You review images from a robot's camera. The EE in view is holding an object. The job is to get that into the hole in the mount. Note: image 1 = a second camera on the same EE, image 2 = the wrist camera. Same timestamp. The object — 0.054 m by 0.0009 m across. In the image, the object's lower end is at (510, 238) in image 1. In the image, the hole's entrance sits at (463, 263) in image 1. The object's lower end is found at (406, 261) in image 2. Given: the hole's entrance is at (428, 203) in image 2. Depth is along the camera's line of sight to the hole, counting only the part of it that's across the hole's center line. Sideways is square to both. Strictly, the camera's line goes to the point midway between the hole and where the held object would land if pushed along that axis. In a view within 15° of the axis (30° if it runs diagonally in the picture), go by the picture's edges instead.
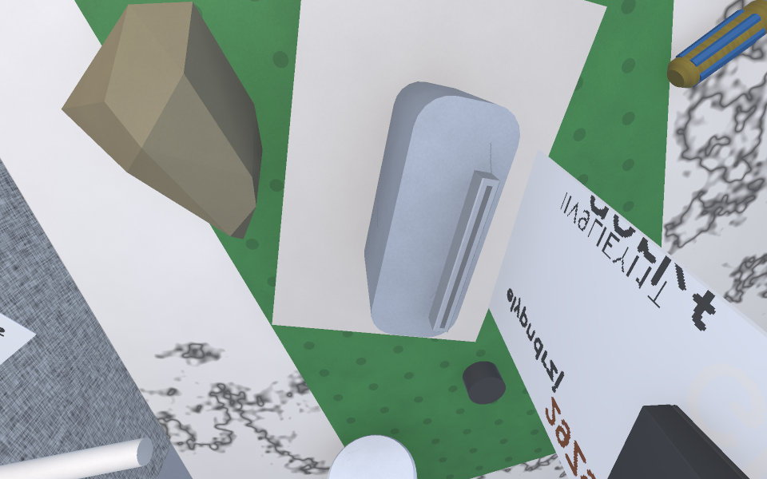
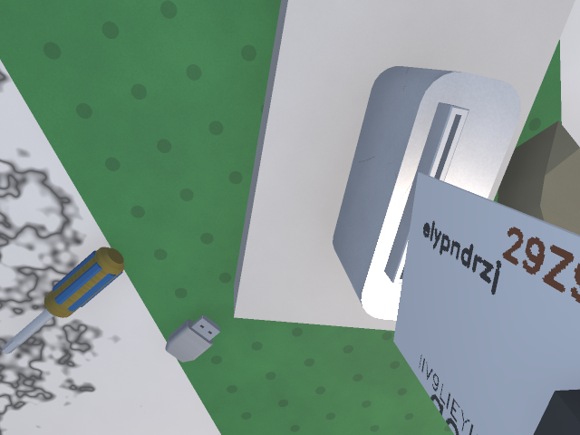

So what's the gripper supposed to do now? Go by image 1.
Tilt the object's back end 4° right and 5° closer to the camera, pivoting on its tip. Turn it 7° clockwise, as seen from its back end. Move the object 16 mm left and 6 mm farther from the camera. Then slide it straight in.

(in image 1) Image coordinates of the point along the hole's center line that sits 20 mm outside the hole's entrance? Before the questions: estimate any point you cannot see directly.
(483, 299)

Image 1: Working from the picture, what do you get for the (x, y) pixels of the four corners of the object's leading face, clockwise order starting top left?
(535, 155), (538, 155), (491, 303), (489, 303)

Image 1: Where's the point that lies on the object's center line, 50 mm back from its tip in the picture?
(612, 387)

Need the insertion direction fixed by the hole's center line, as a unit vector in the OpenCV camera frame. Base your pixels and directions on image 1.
[-0.11, -0.45, 0.88]

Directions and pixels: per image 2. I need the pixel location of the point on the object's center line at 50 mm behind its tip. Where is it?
(521, 372)

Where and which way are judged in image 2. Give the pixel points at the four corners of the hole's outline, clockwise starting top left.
(455, 115), (461, 117), (405, 278), (399, 277)

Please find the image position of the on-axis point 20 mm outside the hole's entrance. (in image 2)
(461, 230)

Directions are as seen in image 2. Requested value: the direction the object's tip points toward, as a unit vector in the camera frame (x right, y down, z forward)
[-0.13, -0.29, 0.95]

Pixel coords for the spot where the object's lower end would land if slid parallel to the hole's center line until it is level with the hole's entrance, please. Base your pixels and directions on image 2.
(393, 246)

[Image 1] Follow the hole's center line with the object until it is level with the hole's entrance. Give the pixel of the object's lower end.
(497, 223)

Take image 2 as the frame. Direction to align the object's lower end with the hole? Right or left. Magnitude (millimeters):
Right, 17 mm

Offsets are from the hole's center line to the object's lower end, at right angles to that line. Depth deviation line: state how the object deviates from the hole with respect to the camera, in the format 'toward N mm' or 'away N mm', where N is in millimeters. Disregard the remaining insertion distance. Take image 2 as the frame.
away 3 mm

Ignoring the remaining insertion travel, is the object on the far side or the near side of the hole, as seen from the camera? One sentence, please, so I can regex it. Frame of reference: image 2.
It is on the far side.
